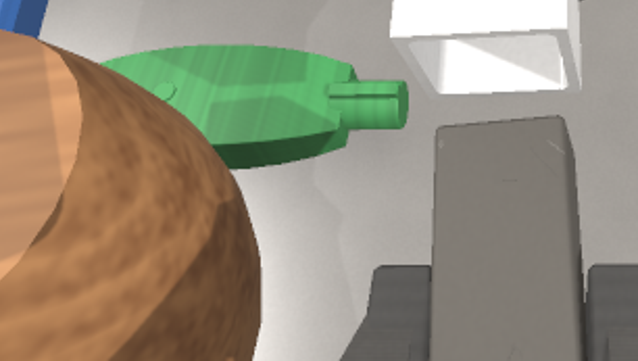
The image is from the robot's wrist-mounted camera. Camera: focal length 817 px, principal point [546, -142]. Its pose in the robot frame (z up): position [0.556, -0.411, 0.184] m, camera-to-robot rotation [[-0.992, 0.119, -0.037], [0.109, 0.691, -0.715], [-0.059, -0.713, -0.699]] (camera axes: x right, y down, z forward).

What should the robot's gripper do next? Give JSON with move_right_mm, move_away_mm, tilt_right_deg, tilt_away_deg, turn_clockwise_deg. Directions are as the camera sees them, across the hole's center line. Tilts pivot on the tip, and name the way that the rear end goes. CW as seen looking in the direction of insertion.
{"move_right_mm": -2.2, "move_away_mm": -13.7, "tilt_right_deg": -3, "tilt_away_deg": 1, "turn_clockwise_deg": 0}
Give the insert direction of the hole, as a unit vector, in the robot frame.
[-0.11, -0.98, 0.17]
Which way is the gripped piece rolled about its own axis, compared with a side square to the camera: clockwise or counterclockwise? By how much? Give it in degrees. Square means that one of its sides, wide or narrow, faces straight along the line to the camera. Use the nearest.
counterclockwise, 8 deg
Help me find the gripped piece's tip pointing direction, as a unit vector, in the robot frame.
[-0.06, -0.99, 0.16]
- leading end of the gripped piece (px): [508, 139]
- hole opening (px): [492, 66]
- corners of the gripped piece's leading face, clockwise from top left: [438, 126], [560, 114], [571, 152], [462, 162]
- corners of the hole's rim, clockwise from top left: [405, 41], [555, 33], [569, 88], [438, 94]
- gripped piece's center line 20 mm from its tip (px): [512, 317]
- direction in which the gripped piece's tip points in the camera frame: [-0.05, -0.80, 0.60]
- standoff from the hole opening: 4.2 mm
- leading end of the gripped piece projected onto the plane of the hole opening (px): [509, 107]
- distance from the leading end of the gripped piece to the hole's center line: 13.9 mm
